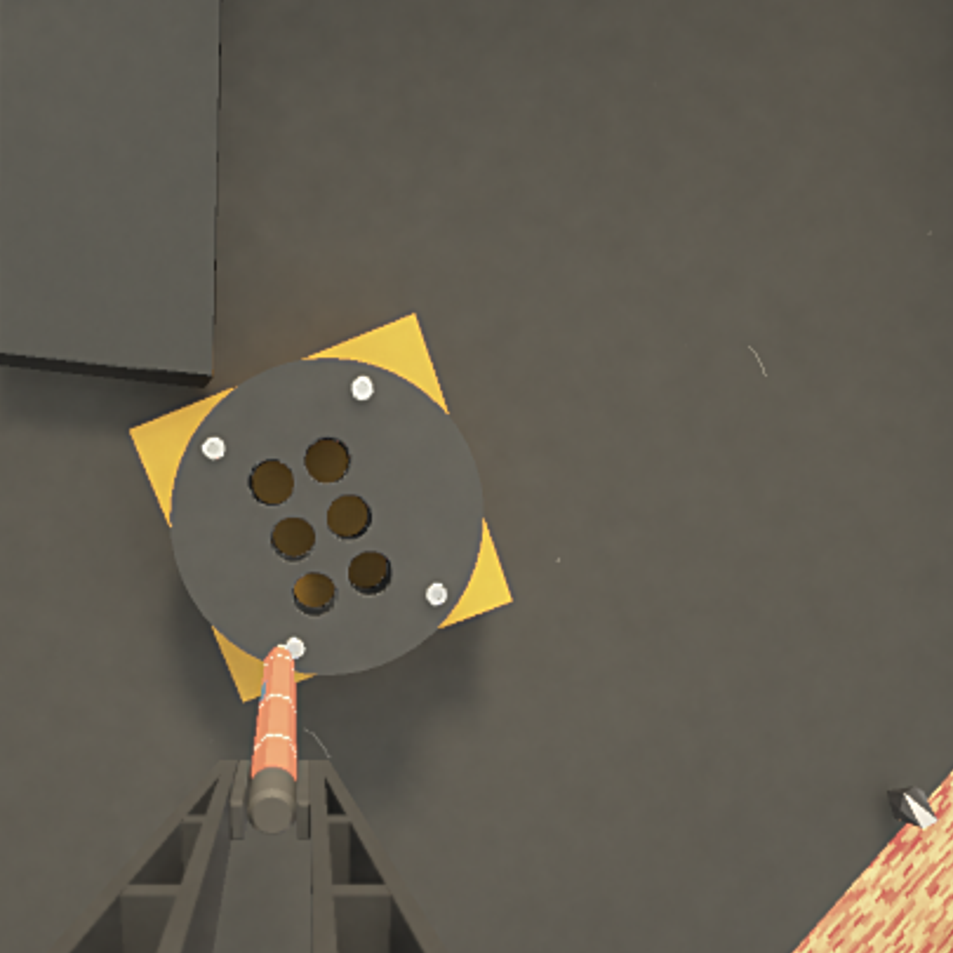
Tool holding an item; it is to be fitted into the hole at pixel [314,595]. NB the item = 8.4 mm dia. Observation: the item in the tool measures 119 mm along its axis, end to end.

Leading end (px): (280,645)
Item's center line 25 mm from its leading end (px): (279,666)
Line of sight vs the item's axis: 14 degrees
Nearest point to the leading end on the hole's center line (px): (315,600)
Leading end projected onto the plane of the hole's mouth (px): (281,639)

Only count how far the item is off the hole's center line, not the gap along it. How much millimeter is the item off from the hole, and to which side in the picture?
10.6 mm to the left

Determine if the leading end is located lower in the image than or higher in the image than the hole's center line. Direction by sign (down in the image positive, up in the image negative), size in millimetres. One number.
14.2

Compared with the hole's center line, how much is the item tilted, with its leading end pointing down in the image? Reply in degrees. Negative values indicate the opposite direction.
-1

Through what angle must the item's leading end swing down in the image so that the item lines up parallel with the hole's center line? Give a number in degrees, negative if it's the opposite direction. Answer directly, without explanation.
1

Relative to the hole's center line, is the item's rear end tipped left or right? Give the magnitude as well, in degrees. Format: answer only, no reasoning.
1 degree right
